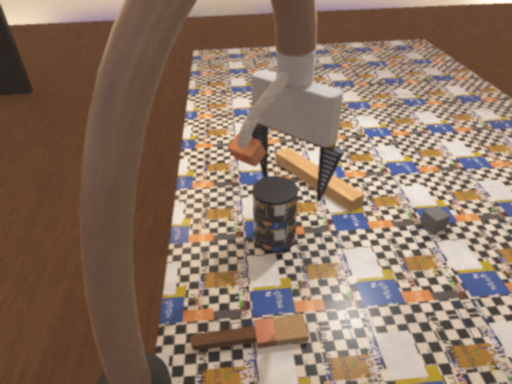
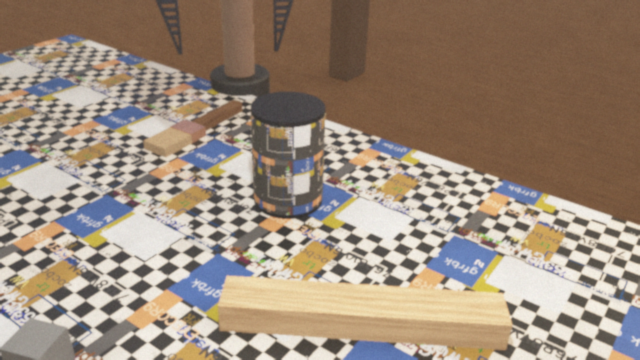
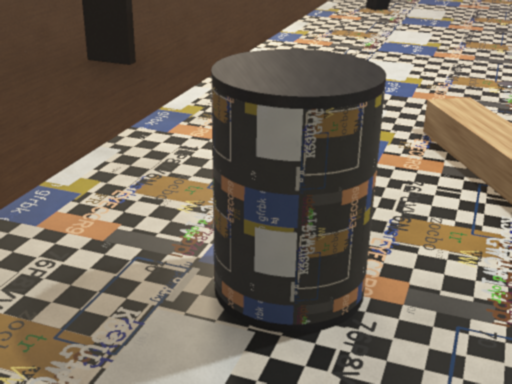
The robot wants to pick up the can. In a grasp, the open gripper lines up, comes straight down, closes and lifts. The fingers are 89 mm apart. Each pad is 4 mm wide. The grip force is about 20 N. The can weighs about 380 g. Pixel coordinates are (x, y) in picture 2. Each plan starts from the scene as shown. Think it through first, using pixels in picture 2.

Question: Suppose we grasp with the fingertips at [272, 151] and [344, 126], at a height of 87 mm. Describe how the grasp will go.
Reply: Way in: clear.
The fingers overlap it by 23 mm from their tips.
They meet a corner or a slope.
That's too steep for friction to hold.
Answer: It slips out as the fingers close.

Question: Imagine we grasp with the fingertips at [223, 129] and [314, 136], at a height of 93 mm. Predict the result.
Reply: Way in: clear.
The fingers overlap it by 17 mm from their tips.
They meet a corner or a slope.
That's too steep for friction to hold.
Answer: It slips out as the fingers close.

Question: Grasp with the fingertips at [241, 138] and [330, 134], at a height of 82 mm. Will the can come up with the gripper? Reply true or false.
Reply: Way in: clear.
The fingers overlap it by 28 mm from their tips.
Width at the pads: 72 mm
Once gripped, the pads press on it about 10° from head-on.
Weight: about 380 g
Center of mass: [288, 154], 10 mm horizontally from the middle of where it's gripped
The pads can hold that.
Answer: true

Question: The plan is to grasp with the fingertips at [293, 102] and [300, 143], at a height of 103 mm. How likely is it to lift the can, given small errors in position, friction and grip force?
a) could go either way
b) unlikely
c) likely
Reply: Way in: a finger hits the can at [291, 97].
Answer: b

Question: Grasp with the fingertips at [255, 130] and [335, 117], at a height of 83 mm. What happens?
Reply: Way in: a finger hits the can at [254, 106].
Answer: A finger hits the can on the way in.
